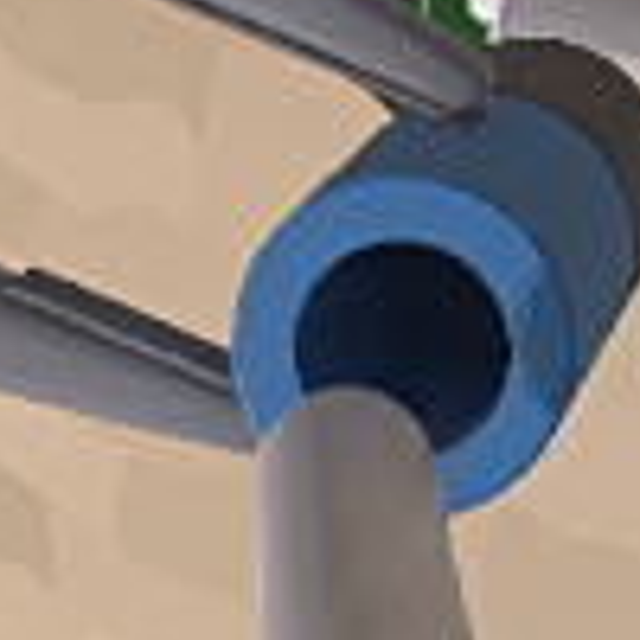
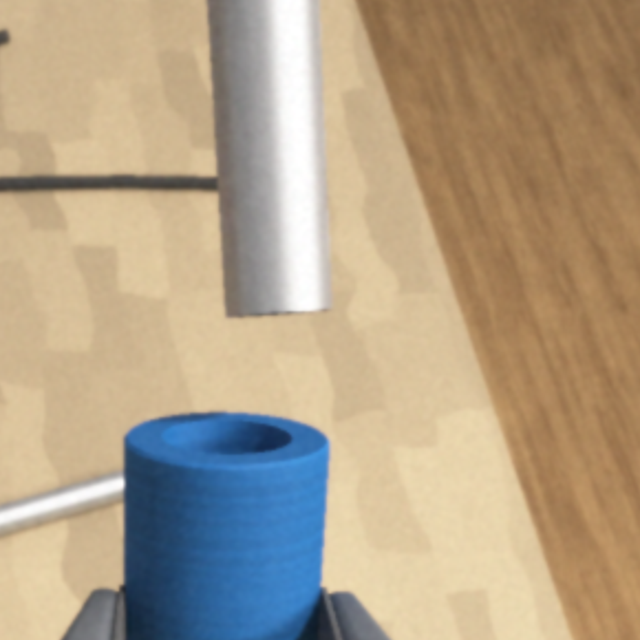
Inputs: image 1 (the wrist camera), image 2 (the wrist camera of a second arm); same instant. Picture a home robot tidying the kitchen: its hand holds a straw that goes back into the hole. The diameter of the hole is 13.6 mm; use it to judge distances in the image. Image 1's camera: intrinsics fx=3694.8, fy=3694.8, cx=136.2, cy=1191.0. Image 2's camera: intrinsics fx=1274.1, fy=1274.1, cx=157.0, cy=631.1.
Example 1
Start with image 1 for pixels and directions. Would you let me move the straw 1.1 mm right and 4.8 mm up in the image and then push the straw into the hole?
Not yet. Tilt the straw's tail end 12 degrees left, pivoting on its leading end. Then make that move, and guide it straight in.

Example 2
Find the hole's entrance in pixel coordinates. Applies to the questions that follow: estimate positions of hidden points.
(401, 351)

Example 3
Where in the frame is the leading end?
(344, 478)

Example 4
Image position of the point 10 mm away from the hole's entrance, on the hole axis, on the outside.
(372, 388)

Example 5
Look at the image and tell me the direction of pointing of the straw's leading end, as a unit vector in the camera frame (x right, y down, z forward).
[0.02, -0.42, 0.91]

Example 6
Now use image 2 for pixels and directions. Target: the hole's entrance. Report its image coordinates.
(226, 436)

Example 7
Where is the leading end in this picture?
(278, 313)

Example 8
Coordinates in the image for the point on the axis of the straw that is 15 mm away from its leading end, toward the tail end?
(270, 156)

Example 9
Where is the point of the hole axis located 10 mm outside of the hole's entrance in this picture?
(229, 339)

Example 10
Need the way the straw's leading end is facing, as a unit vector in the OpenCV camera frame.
[0.07, 0.97, 0.21]

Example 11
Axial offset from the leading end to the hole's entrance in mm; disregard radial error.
12.6 mm

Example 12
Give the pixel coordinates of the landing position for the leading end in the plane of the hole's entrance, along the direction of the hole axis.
(273, 435)

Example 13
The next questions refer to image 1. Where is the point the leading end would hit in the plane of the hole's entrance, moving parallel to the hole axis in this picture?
(381, 427)

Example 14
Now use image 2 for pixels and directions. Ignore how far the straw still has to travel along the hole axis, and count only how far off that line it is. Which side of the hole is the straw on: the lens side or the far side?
the far side
